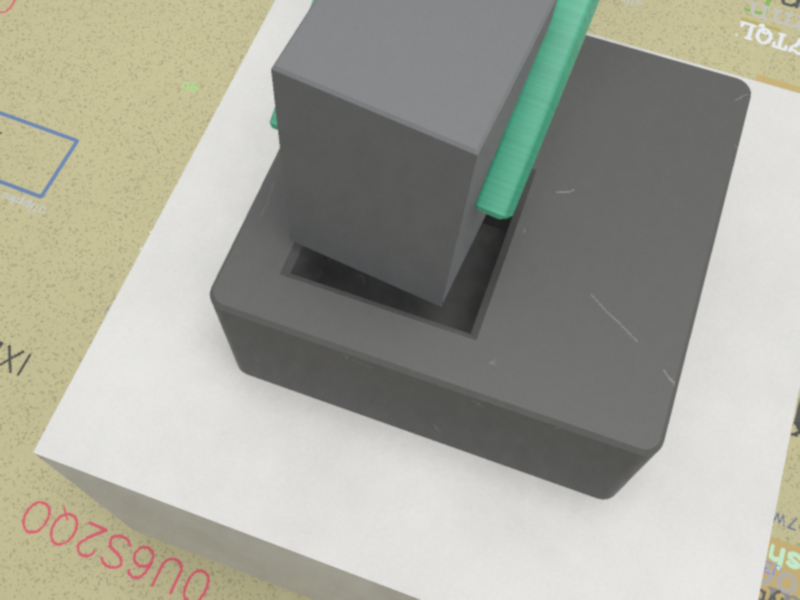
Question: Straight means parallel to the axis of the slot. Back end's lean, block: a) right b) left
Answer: a
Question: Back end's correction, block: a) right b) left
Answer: b
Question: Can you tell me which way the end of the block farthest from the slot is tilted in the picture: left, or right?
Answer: Right
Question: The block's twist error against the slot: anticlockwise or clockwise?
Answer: The twist error is clockwise.
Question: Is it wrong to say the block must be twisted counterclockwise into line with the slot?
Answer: No
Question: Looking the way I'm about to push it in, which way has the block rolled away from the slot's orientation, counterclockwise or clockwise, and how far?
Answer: Clockwise, 4.8°.
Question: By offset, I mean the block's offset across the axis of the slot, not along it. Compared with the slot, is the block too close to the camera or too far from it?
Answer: Too far
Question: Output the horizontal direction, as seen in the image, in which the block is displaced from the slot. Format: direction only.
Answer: left
